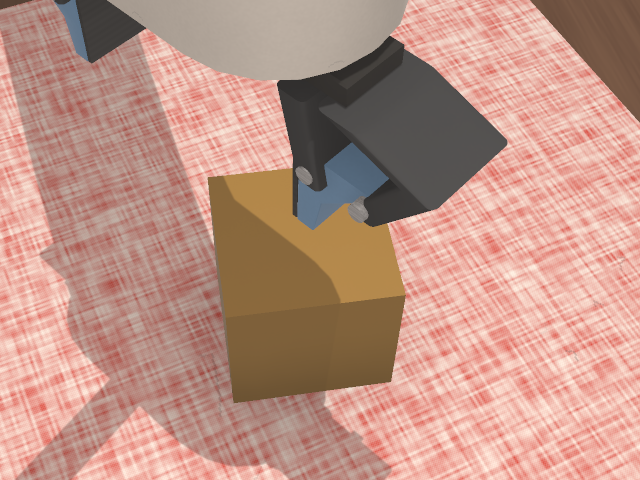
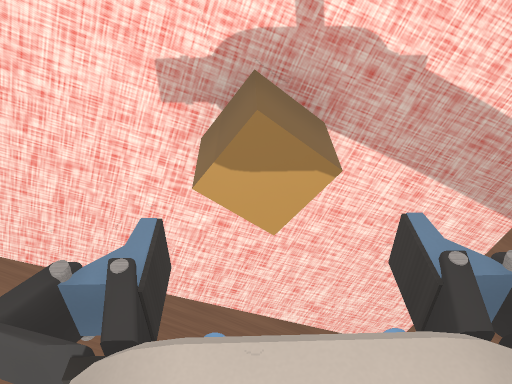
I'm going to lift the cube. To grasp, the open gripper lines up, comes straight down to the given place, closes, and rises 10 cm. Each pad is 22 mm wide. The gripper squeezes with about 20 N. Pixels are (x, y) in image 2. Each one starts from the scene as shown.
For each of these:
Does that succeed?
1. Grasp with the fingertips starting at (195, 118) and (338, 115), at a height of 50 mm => No
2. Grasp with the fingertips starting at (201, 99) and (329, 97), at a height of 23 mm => No
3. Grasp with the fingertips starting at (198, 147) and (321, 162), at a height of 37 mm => No
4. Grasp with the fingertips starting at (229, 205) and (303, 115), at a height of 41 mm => Yes
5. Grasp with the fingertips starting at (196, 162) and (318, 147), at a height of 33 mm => No
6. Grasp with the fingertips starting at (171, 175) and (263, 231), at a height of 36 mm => No
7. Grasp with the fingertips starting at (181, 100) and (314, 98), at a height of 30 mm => No
